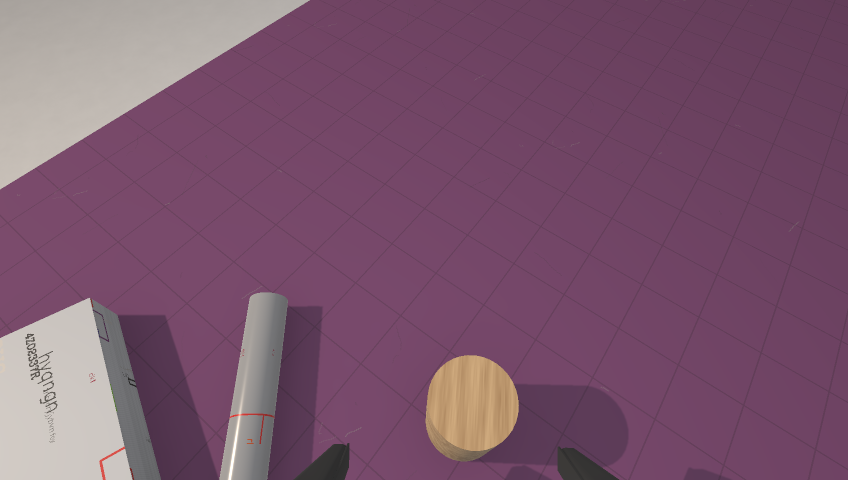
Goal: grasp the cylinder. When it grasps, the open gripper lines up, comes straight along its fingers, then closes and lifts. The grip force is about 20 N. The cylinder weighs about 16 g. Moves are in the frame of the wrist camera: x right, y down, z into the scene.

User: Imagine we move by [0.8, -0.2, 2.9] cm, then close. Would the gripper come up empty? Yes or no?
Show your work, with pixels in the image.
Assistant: Open fingertips: [387, 407] and [555, 410]
Their height above the table: 2.2 cm
Way in: clear.
The fingers overlap it by 2.2 cm from their tips.
Width at the pads: 2.8 cm
Once gripped, the pads press on it head-on.
Weight: about 16 g
Center of mass: [467, 411]
The pads can hold that.
Answer: No

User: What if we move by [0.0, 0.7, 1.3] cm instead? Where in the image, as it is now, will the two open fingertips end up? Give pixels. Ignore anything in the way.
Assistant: [356, 455] and [544, 458]

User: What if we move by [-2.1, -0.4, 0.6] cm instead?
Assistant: [284, 433] and [483, 436]
